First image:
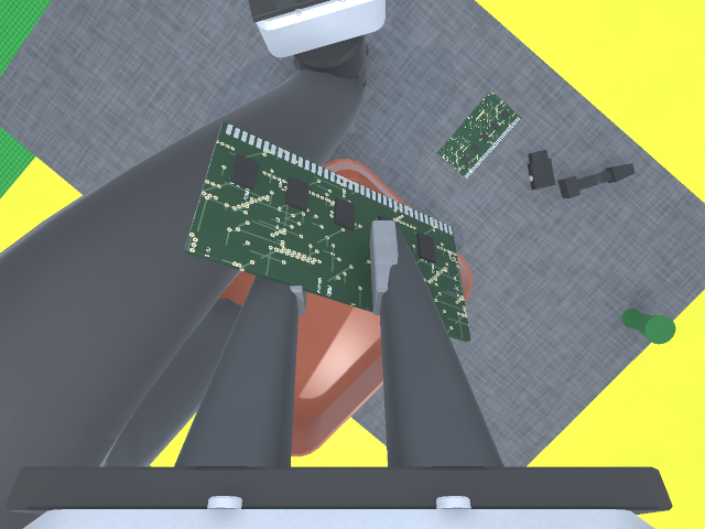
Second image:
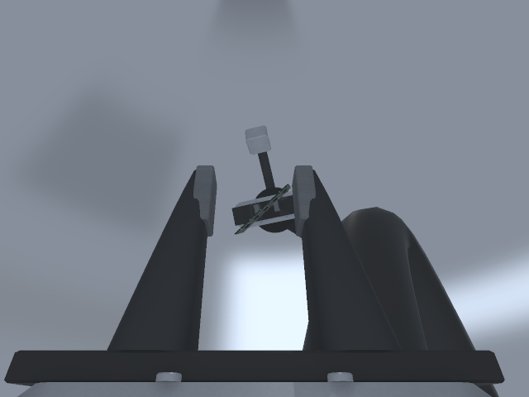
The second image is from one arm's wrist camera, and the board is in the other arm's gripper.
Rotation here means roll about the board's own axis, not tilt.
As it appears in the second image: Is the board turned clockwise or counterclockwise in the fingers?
counterclockwise

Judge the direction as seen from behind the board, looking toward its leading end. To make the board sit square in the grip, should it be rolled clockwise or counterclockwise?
counterclockwise

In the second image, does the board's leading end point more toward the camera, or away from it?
toward

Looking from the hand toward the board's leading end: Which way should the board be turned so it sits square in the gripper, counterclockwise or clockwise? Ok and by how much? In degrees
counterclockwise, 31°

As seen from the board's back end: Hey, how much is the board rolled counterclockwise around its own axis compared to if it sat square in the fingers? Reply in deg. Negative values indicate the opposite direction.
-31
